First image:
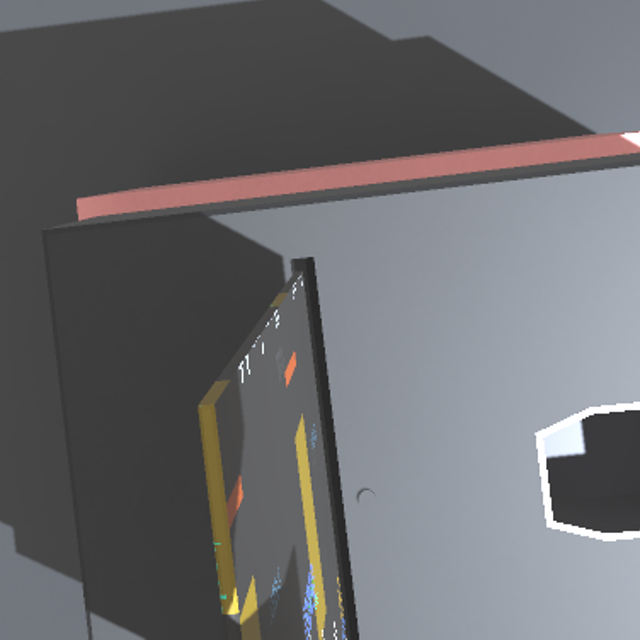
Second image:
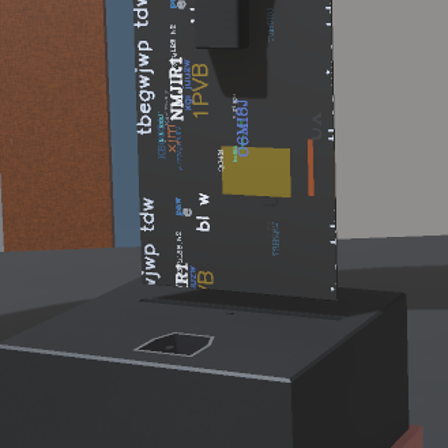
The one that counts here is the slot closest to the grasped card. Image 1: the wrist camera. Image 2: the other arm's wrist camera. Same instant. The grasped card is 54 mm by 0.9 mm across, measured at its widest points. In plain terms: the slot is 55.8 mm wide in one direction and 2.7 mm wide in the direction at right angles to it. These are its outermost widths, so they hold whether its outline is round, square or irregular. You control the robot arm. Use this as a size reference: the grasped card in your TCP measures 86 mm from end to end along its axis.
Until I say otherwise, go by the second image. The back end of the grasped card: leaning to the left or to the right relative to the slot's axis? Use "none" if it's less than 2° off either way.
none
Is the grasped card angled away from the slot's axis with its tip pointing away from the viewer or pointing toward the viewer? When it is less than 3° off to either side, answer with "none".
none
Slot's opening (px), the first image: (331, 501)
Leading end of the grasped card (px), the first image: (327, 513)
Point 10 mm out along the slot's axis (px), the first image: (328, 524)
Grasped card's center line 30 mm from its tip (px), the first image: (314, 595)
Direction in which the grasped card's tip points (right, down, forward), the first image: [0.07, 0.01, 1.00]
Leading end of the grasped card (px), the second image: (236, 291)
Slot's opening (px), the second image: (237, 309)
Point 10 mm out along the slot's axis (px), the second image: (236, 270)
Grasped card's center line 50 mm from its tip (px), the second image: (231, 93)
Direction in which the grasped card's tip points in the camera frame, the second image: [0.03, 1.00, 0.08]
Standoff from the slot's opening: 4 mm
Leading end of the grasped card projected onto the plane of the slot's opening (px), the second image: (237, 308)
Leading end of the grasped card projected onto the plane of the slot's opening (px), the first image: (328, 504)
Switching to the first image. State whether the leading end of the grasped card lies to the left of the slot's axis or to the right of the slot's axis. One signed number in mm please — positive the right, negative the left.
0
